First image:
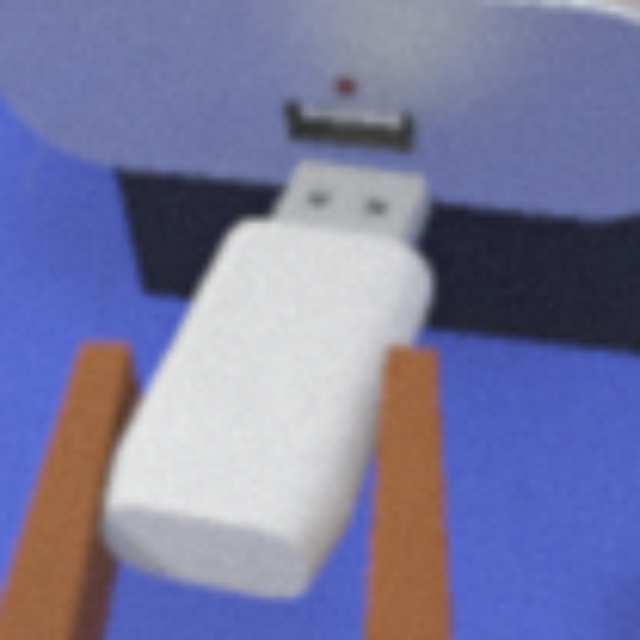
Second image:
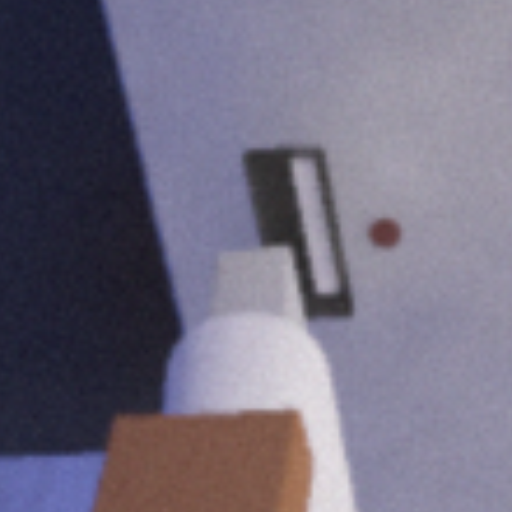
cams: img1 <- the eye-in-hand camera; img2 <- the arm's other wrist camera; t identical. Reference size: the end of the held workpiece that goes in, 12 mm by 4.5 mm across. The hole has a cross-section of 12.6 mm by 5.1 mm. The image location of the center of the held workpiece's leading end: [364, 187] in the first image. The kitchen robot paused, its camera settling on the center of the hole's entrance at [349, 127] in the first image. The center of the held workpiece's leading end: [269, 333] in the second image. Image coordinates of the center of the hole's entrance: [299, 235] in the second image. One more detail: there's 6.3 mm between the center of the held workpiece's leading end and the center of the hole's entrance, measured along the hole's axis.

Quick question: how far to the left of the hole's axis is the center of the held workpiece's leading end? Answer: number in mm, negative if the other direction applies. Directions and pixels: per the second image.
+0.3
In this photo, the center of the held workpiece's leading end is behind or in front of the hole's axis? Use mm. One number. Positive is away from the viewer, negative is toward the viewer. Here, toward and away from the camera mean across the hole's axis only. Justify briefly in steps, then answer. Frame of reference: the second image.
The second image: leading end at [269, 333], hole at [299, 235]
The first image: leading end at [364, 187], hole at [349, 127]
Let g be the gap along the axis, d the offset away from the second image's camera, and s the offset to the right in the second image
s ≈ -0.3 mm
In the second image it looks 6.1 mm out along the axis: 0.57 g + 0.82 d = 6.1
In the first image it looks 3.1 mm across the axis (right is positive): 1.0 d + 0.09 s = 3.1
Solving: g = 6.2 mm, d = 3.1 mm
So: +3.1
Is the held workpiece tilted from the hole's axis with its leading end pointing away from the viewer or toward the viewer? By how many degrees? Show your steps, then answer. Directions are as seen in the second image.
Leading end at [269, 333]
10 mm back along its center line: [265, 426]
If it were straight, that would be at [242, 434]
The difference has a component of 12.2 px toward the viewer
At about 13.52 px/mm, that's 12.2 / 13.52 = 0.9 mm
Its back end leans asin(0.9 / 10) = 5° that way, so its leading end points away from the viewer
So: 5 degrees away
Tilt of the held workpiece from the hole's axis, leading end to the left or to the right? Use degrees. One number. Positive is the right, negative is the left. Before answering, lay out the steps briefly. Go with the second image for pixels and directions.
Leading end at [269, 333]
10 mm back along its center line: [265, 426]
If it were straight, that would be at [242, 434]
The difference has a component of 20.1 px to the right
At about 17.68 px/mm, that's 20.1 / 17.68 = 1.1 mm
Its back end leans asin(1.1 / 10) = 6° that way, so its leading end points to the left
So: -6
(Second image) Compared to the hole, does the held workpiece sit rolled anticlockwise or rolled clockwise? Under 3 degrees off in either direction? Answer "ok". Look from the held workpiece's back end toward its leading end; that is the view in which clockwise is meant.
ok
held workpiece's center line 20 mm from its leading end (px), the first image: [302, 325]
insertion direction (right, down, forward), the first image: [0.15, -0.75, 0.64]
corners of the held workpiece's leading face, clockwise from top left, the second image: [213, 252], [289, 243], [322, 410], [250, 419]
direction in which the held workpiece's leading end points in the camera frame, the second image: [-0.10, -0.61, 0.79]
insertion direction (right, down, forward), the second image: [0.04, -0.65, 0.76]
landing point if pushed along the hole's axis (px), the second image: [284, 274]
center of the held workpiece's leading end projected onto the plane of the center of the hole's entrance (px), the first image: [378, 141]
